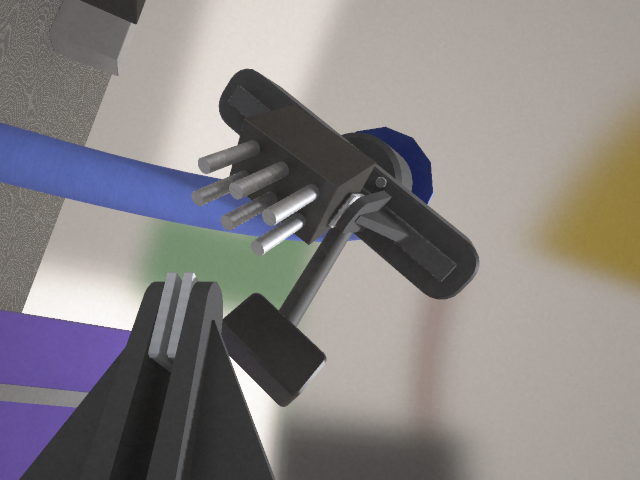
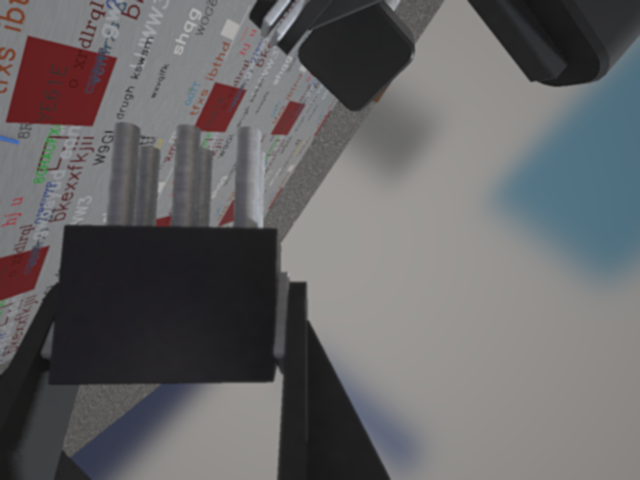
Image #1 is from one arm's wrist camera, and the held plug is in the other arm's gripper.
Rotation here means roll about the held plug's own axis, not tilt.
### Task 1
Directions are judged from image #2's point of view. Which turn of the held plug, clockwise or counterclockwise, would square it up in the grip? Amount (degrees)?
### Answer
counterclockwise, 4.1°
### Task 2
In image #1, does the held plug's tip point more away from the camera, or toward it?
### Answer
toward
